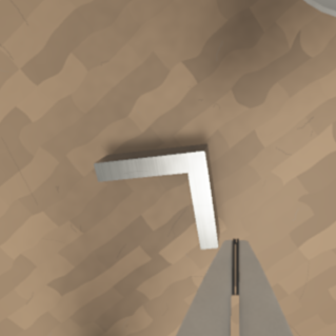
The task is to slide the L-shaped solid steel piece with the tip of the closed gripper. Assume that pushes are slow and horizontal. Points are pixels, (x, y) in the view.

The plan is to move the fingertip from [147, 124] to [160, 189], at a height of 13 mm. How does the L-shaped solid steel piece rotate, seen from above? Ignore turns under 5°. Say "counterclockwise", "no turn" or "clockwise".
counterclockwise

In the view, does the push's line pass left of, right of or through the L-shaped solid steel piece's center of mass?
Left of it

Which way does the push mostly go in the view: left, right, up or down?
down
